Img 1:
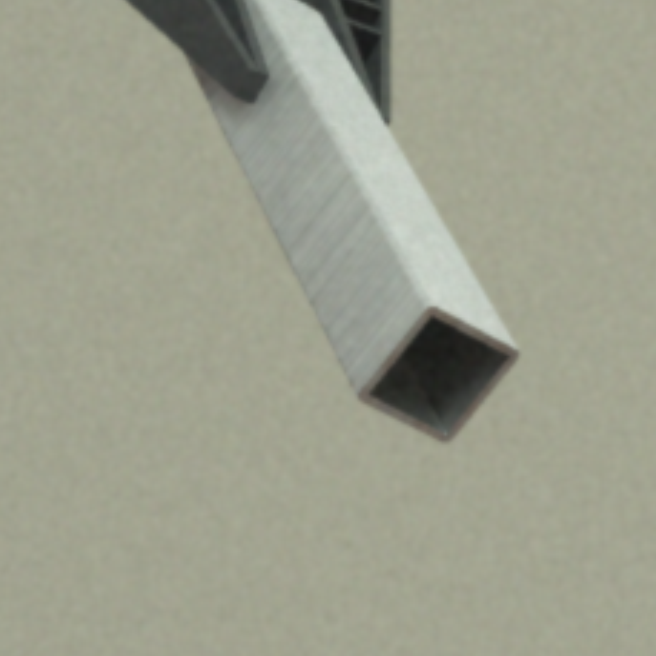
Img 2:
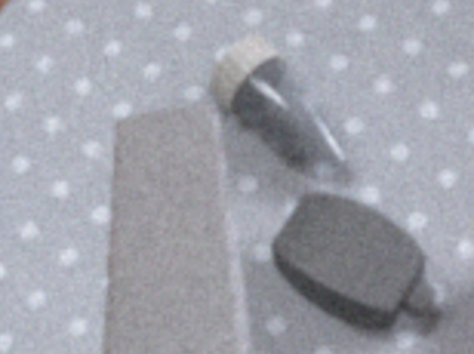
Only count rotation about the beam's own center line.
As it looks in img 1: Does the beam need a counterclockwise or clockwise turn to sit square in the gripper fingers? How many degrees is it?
Counterclockwise, 9 degrees
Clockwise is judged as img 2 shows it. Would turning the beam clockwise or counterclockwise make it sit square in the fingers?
Clockwise
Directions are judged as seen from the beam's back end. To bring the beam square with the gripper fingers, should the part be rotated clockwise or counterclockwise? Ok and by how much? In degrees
Clockwise, 9 degrees
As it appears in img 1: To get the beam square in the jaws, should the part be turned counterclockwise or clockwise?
Counterclockwise
